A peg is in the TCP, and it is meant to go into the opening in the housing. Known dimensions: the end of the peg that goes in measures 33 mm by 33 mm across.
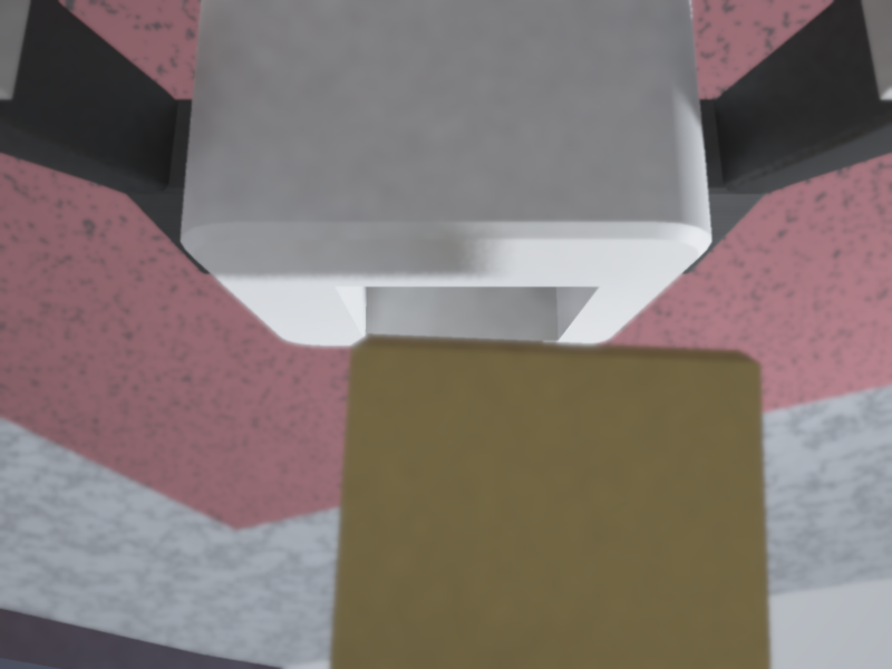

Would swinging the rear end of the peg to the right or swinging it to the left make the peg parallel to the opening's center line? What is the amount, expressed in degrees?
Right, 3 degrees
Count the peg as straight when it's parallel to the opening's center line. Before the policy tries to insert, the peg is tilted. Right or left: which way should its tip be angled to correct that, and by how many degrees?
Left, 3 degrees
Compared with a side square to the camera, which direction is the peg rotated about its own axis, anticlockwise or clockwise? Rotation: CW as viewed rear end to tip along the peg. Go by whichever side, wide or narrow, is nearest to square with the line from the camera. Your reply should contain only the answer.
Clockwise
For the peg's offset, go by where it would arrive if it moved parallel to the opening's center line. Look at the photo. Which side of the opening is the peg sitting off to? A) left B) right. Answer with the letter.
B
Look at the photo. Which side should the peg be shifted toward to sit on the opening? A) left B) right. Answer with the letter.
A
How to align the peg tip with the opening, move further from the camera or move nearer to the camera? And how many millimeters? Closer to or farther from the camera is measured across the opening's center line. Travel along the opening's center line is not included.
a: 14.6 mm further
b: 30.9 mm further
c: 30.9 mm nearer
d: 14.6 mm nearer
b
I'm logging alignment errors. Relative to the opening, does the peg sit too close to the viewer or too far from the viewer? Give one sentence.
It sits too close to the viewer.
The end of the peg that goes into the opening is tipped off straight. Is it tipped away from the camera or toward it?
toward
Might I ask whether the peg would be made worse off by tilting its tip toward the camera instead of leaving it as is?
Yes
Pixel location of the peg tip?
[531, 365]
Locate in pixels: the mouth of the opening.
[464, 318]
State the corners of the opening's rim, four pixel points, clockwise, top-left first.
[335, 286], [599, 286], [558, 341], [365, 341]
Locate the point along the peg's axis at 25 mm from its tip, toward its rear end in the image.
[525, 619]
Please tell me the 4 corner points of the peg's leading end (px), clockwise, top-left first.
[368, 333], [739, 349], [638, 386], [395, 376]
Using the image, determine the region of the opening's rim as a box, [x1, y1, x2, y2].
[335, 286, 599, 341]
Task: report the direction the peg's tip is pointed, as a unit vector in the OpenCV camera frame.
[0.04, -0.98, 0.17]
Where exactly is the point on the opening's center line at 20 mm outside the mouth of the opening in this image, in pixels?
[464, 451]
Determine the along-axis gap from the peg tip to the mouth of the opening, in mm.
12.8 mm
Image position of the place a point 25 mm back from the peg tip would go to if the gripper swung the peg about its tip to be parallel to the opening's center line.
[538, 621]
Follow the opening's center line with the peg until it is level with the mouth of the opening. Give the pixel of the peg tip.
[528, 249]
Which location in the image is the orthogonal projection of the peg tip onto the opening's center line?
[464, 401]
